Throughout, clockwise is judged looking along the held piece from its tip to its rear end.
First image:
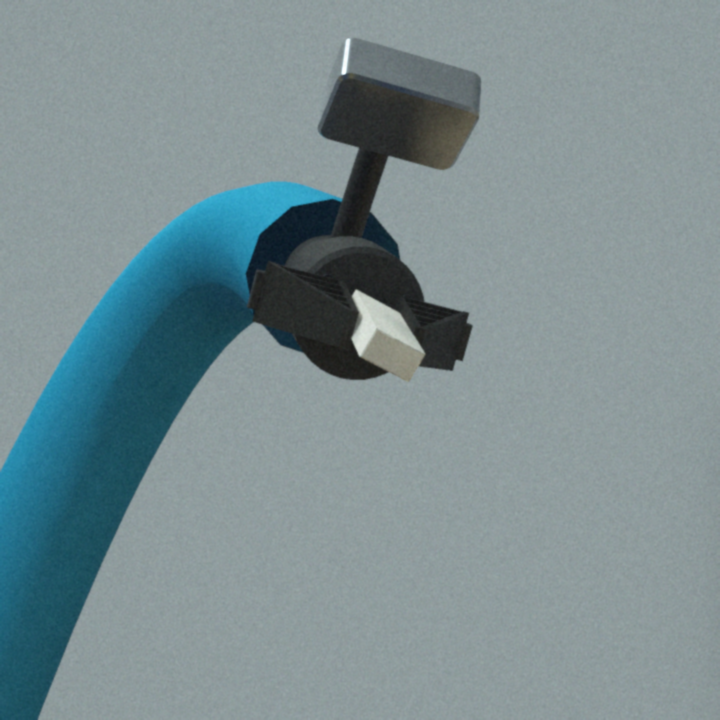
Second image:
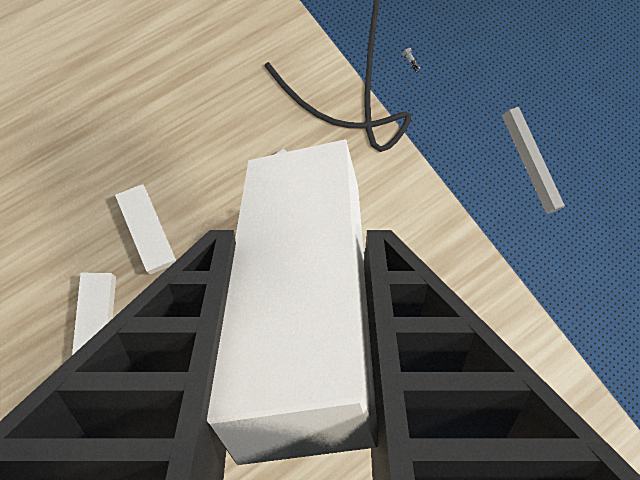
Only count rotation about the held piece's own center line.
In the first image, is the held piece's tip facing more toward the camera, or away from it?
toward
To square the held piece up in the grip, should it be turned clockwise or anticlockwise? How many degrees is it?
14° anticlockwise
